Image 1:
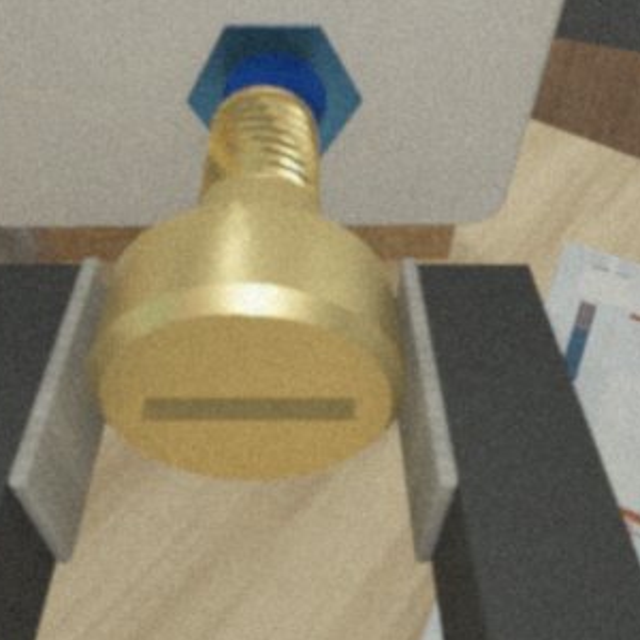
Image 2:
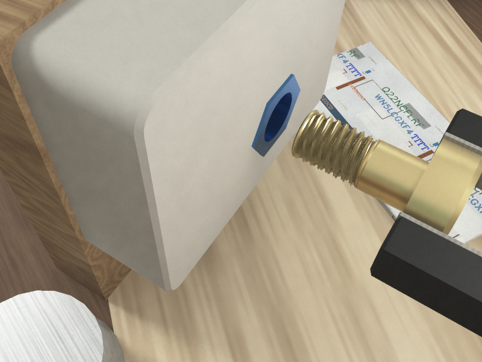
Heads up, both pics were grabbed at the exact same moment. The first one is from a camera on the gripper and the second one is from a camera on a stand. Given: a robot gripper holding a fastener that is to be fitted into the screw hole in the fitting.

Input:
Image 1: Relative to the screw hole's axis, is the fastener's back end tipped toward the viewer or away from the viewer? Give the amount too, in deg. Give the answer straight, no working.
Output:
Toward, 0.9°

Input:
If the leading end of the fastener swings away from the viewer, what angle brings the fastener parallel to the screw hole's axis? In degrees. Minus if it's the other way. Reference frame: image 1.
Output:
-0.9

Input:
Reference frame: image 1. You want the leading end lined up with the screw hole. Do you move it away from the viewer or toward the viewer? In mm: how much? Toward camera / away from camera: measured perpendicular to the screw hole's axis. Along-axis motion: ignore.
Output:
Away, 0.6 mm

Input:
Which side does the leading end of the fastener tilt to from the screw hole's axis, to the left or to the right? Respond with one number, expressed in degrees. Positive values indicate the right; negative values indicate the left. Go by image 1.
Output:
0.5

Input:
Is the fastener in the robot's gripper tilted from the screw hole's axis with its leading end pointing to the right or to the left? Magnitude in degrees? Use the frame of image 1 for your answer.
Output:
Right, 0.5°

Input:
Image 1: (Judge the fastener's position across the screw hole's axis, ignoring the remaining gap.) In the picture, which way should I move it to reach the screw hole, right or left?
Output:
right
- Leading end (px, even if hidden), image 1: (264, 132)
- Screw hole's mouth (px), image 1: (274, 101)
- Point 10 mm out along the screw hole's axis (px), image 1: (273, 129)
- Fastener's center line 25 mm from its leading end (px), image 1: (259, 218)
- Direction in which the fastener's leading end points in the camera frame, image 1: [0.00, -0.69, 0.72]
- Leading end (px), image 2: (303, 132)
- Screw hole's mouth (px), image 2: (278, 117)
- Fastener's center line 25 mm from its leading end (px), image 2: (364, 162)
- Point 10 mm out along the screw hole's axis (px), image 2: (301, 128)
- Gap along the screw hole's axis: 11.9 mm
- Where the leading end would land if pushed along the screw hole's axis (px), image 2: (276, 119)
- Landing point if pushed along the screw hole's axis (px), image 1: (266, 98)
